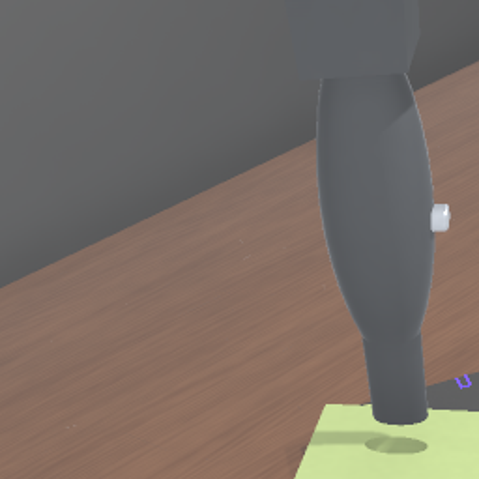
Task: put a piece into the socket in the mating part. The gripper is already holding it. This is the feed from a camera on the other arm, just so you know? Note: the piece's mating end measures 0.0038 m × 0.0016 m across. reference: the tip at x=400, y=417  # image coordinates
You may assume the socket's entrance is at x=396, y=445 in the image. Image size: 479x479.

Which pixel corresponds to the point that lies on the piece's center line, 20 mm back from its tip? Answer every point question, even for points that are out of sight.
x=365, y=109
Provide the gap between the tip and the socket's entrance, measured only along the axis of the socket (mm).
2 mm
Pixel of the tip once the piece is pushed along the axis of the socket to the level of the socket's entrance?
x=400, y=438
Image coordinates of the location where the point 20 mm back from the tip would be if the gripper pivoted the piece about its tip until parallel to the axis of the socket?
x=395, y=81
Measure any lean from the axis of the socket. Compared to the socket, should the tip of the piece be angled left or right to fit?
Left.
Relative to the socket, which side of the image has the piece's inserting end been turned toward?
Right
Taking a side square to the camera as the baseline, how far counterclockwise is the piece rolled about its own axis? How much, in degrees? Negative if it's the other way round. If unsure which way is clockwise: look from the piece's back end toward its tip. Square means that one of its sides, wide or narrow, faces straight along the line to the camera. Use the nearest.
-13
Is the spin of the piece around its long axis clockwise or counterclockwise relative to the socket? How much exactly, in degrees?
0°
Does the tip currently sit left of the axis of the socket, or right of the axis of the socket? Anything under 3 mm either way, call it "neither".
neither
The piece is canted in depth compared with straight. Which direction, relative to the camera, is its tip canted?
Away from the camera
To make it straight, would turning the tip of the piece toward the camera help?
Yes
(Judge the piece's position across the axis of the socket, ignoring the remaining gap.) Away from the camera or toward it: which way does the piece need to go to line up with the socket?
toward
